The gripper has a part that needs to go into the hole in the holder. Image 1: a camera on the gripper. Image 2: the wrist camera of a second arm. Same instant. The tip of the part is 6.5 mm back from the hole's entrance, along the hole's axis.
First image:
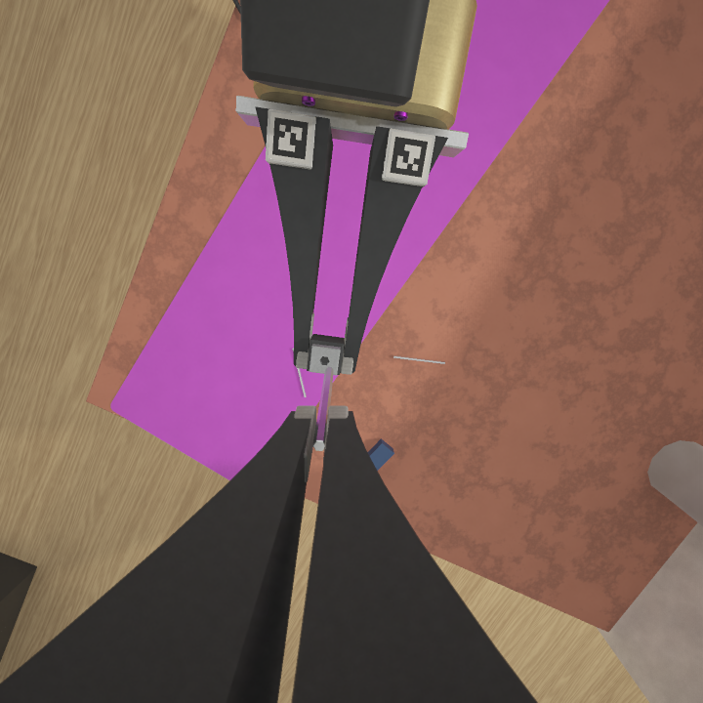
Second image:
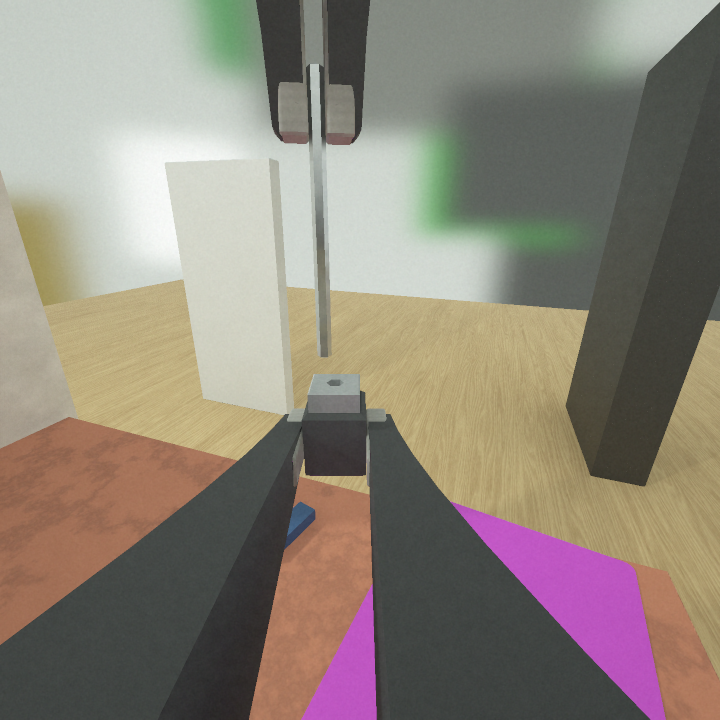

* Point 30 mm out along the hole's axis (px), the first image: (320, 380)
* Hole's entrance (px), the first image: (324, 360)
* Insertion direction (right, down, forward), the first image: [-0.02, -0.21, 0.98]
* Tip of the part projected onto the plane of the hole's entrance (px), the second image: (325, 379)
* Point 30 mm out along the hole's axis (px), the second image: (331, 261)
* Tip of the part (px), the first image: (329, 370)
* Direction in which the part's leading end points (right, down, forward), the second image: [0.00, 0.95, 0.31]
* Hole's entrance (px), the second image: (335, 382)
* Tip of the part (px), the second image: (324, 355)

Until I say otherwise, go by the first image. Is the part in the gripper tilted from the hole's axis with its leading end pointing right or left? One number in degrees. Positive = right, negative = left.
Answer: 0

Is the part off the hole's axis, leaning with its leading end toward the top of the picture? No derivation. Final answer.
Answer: Yes

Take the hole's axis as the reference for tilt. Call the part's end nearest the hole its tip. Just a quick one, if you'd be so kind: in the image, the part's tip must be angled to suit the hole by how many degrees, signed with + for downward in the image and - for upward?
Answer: +4°

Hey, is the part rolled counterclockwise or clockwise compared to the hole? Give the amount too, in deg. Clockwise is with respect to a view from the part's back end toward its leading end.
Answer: Hard to tell from this view: somewhere between 12° clockwise and 18° counterclockwise. A closer look or another angle would help.

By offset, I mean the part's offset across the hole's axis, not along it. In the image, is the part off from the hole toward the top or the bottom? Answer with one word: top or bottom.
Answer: bottom

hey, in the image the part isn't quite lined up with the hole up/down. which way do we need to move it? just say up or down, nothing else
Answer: up
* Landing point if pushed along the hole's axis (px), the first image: (329, 366)
